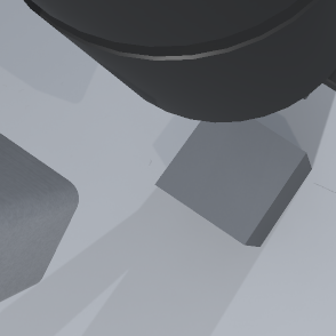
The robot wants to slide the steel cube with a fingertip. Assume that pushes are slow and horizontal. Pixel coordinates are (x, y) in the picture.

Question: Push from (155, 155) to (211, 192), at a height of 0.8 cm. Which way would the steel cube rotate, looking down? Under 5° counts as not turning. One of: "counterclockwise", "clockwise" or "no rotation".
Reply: counterclockwise

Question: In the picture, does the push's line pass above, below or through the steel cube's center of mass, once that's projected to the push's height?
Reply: Below it

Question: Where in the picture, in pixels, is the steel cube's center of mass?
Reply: (240, 176)

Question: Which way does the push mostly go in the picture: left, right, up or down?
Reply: right
